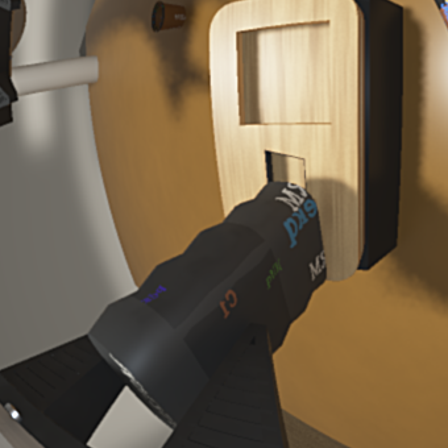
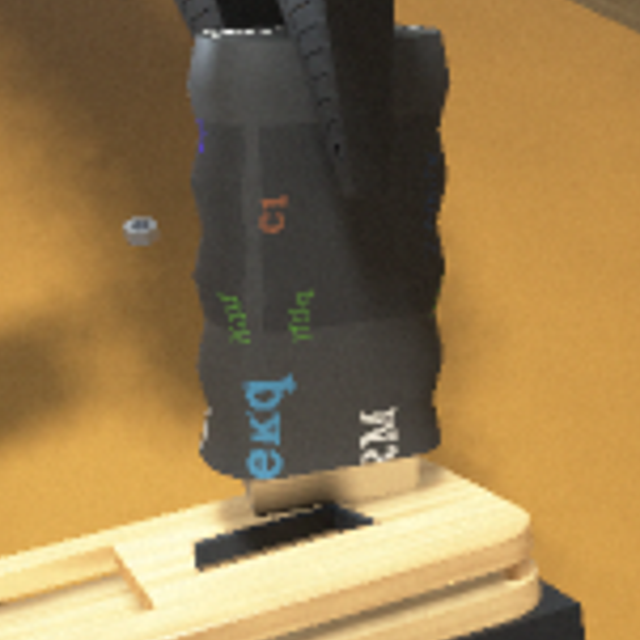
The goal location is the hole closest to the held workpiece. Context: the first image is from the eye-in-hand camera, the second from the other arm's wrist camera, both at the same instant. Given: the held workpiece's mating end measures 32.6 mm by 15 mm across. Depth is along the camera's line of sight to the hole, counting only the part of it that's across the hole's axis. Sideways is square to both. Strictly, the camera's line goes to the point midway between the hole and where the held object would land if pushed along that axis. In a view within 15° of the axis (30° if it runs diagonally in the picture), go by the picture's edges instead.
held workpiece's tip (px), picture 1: [304, 226]
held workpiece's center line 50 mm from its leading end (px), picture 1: [224, 312]
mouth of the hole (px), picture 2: [277, 534]
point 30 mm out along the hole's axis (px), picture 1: [250, 224]
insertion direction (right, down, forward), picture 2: [0.16, 0.97, 0.19]
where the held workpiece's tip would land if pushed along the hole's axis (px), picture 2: [324, 506]
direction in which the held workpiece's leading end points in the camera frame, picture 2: [0.00, 0.95, 0.30]
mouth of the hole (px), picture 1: [286, 193]
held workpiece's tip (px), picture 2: [321, 488]
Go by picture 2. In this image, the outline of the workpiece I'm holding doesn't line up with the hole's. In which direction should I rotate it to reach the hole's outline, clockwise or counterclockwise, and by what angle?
Clockwise, 2°.
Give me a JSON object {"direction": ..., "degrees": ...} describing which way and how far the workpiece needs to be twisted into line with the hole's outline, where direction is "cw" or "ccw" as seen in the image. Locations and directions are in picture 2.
{"direction": "cw", "degrees": 2}
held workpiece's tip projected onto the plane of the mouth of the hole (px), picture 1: [307, 222]
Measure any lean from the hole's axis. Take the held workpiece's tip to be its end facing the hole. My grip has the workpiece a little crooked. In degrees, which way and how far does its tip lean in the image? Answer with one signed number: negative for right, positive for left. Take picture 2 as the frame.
8°
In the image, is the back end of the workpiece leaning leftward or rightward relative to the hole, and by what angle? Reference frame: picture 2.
Rightward, 8°
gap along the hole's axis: 4 mm
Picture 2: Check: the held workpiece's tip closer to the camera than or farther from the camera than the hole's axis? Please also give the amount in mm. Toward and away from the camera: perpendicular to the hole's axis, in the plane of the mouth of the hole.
farther, 11 mm
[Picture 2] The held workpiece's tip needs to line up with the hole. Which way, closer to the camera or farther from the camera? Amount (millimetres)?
closer, 11 mm
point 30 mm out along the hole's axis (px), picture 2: [249, 374]
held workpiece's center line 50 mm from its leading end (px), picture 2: [320, 228]
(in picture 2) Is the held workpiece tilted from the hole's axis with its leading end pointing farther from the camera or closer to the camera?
farther
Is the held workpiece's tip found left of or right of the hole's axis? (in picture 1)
right
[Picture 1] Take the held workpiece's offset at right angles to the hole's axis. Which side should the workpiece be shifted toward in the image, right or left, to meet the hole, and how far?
Left, 14 mm
